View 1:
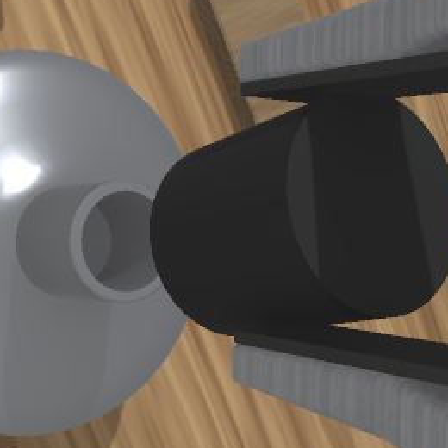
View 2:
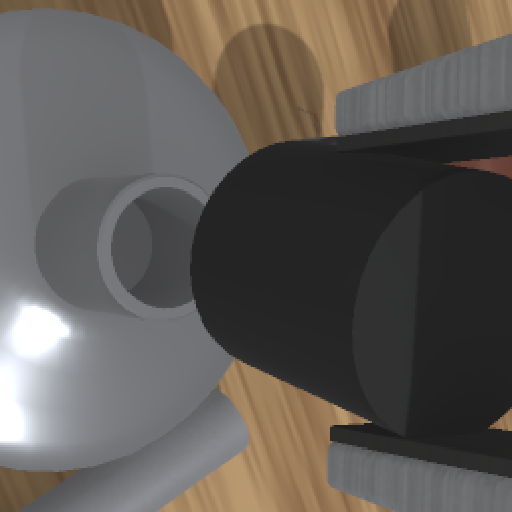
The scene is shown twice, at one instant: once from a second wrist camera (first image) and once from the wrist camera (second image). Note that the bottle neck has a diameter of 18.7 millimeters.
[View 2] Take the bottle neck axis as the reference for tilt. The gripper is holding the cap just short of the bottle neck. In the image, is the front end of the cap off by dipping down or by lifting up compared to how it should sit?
up
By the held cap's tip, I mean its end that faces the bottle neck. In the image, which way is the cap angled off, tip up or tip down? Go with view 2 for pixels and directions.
Tip up
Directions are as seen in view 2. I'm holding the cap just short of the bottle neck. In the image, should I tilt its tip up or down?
Down
